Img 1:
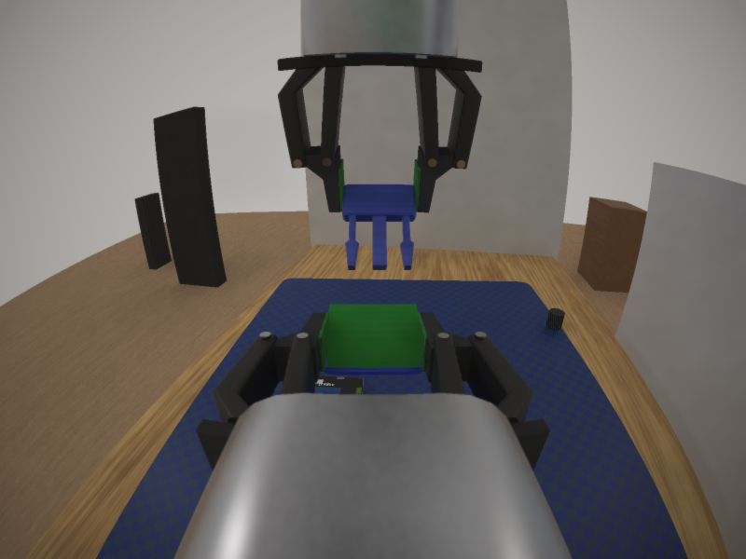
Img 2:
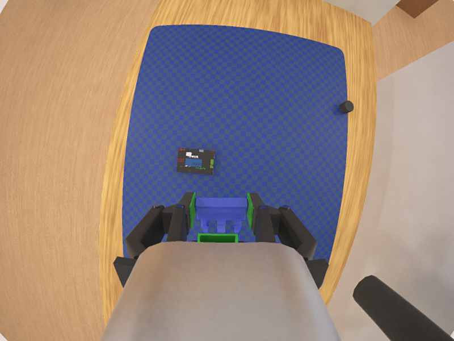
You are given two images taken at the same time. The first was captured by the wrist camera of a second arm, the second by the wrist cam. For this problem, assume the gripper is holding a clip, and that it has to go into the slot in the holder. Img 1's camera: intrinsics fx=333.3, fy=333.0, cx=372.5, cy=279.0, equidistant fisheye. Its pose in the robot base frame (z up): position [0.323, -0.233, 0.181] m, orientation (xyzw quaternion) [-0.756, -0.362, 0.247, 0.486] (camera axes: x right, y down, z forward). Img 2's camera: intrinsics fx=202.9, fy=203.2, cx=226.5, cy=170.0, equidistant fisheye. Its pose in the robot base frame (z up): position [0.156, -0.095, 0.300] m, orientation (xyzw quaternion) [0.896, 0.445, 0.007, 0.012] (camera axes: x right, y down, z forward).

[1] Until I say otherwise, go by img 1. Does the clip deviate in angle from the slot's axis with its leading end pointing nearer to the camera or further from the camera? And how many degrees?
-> 0 degrees
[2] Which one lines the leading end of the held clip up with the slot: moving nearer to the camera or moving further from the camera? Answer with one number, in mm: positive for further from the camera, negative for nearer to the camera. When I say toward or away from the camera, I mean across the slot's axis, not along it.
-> -1.2
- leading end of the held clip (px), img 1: (379, 268)
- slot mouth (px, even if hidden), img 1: (373, 307)
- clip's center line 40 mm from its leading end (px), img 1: (379, 200)
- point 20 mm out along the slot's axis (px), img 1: (373, 268)
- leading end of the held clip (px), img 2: (221, 229)
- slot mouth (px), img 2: (217, 239)
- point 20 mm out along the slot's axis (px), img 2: (217, 231)
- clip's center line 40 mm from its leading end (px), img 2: (221, 208)
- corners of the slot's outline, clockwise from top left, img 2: (199, 235), (235, 235), (236, 242), (199, 242)
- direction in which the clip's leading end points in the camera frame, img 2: [-0.03, 0.66, 0.75]
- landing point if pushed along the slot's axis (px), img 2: (221, 238)
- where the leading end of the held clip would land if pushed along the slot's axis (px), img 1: (380, 307)
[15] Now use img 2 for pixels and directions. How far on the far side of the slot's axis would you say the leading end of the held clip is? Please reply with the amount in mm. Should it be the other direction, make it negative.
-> 1.1
